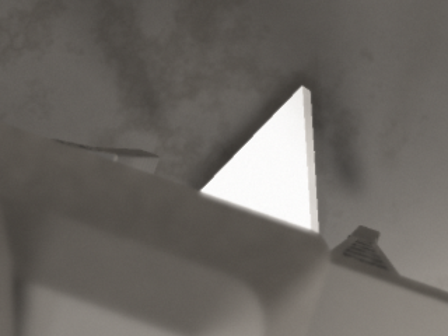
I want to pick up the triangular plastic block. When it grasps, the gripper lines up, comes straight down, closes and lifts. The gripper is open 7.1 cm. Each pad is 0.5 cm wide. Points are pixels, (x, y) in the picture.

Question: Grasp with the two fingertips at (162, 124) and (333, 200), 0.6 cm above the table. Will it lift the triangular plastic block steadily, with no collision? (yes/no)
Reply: yes
